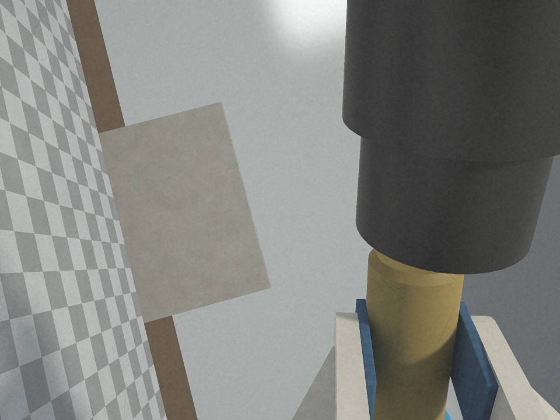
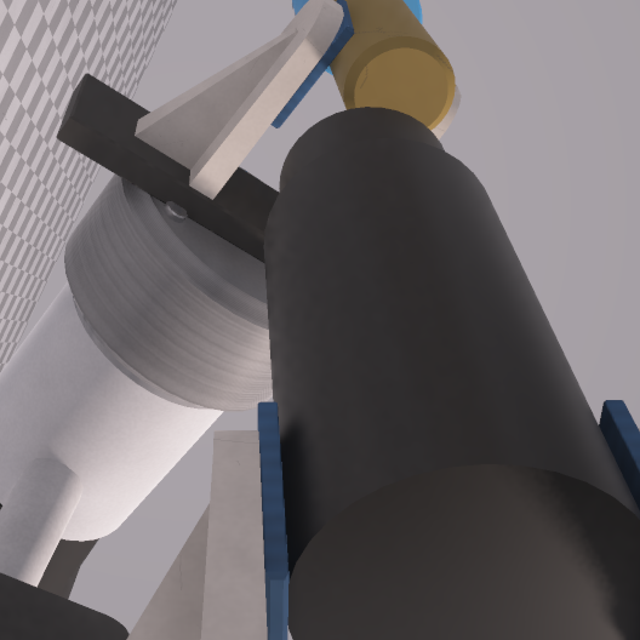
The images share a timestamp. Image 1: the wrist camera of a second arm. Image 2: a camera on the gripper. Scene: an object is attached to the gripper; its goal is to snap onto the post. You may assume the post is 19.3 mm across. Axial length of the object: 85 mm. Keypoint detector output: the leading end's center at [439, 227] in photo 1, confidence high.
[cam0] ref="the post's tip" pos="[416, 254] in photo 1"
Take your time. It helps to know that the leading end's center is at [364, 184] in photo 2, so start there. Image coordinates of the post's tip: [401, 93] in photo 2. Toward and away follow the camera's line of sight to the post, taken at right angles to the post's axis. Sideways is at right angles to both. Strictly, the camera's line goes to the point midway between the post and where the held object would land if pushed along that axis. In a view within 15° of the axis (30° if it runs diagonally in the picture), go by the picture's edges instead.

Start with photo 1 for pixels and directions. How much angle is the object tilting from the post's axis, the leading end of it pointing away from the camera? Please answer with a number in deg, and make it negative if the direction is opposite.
+3

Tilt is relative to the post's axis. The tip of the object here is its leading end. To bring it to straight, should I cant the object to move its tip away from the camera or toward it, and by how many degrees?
Tip toward the camera, 3°

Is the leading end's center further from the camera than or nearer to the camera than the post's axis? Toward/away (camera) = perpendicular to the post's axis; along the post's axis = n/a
nearer

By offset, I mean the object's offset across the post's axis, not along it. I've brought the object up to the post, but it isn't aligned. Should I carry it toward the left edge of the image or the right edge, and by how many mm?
The left edge, 3.6 mm
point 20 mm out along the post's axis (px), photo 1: [424, 161]
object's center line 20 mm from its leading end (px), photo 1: [457, 111]
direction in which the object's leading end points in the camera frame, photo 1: [0.02, 0.89, 0.46]
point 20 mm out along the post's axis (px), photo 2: [423, 134]
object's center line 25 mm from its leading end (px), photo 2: [384, 264]
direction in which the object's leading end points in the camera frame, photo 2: [0.03, -0.47, 0.88]
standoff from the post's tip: 12.8 mm
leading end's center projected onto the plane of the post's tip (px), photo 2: [353, 156]
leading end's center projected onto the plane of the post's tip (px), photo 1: [432, 291]

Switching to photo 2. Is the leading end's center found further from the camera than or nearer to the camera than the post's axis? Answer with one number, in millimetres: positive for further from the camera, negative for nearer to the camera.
+7.1

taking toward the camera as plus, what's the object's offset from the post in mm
-7.1 mm
